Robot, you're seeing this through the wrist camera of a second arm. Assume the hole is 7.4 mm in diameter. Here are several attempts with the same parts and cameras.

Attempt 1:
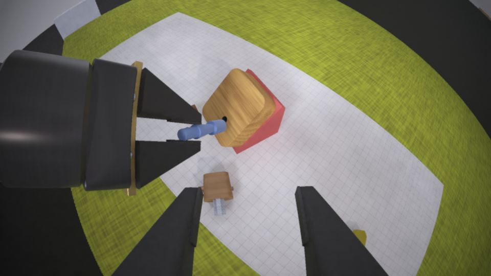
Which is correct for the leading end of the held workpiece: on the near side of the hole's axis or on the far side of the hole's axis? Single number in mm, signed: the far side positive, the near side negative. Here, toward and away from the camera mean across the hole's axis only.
-4.9
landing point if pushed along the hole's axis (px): (227, 125)
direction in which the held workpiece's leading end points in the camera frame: [0.45, -0.17, 0.88]

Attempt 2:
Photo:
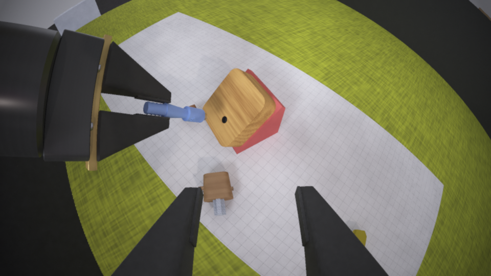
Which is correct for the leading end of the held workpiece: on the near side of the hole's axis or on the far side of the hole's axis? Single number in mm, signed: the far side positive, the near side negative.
0.0
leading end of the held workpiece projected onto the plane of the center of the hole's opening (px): (224, 119)
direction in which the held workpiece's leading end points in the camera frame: [0.59, 0.05, 0.81]

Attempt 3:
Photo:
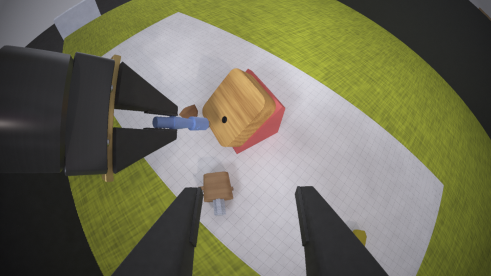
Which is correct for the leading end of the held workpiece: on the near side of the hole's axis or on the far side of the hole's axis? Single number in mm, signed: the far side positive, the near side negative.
6.9
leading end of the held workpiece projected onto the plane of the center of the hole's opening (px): (218, 125)
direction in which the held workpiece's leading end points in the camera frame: [0.58, -0.01, 0.81]

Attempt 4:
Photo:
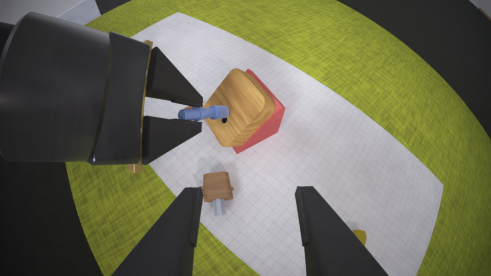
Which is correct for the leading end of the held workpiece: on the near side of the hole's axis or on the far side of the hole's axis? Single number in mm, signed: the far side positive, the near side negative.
-2.9
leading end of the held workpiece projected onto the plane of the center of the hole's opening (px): (228, 111)
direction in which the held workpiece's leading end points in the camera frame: [0.53, -0.14, 0.84]

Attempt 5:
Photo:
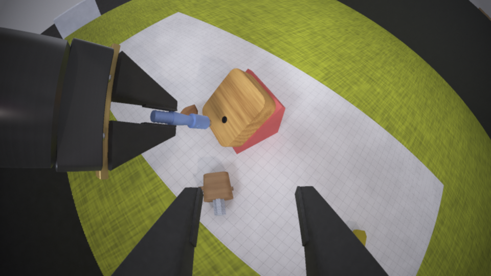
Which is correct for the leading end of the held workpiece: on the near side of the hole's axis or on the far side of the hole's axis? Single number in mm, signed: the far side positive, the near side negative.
0.1
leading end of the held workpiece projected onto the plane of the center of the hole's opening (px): (223, 125)
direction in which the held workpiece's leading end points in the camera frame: [0.59, 0.05, 0.81]

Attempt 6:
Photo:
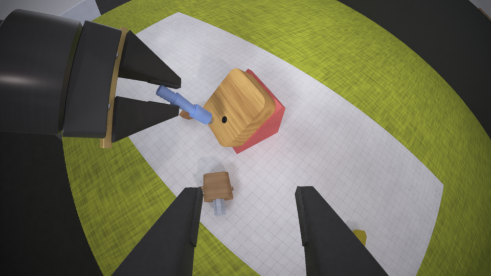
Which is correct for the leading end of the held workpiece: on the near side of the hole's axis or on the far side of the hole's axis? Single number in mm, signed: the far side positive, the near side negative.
-0.5
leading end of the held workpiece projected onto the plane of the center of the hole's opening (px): (224, 122)
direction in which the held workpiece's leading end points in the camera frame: [0.63, 0.39, 0.67]

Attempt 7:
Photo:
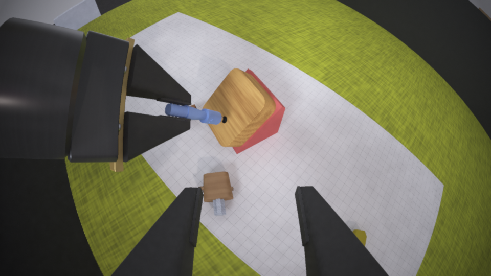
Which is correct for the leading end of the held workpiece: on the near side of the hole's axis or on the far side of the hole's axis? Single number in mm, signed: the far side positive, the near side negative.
-5.3
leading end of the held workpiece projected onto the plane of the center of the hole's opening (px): (228, 120)
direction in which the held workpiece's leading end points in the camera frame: [0.57, 0.06, 0.82]

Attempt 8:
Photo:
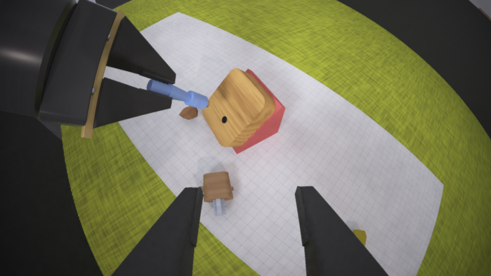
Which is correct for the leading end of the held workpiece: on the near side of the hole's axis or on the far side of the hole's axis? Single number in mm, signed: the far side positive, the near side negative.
-1.4
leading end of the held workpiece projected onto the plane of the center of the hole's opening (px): (227, 108)
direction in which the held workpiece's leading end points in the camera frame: [0.59, 0.13, 0.80]
